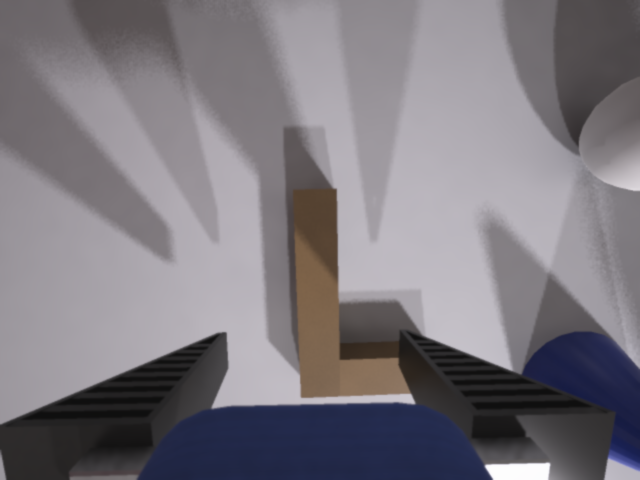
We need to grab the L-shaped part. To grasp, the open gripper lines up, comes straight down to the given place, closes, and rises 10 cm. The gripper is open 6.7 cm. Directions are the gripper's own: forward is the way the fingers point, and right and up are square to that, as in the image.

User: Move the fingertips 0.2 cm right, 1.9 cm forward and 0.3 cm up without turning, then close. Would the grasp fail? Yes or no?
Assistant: No
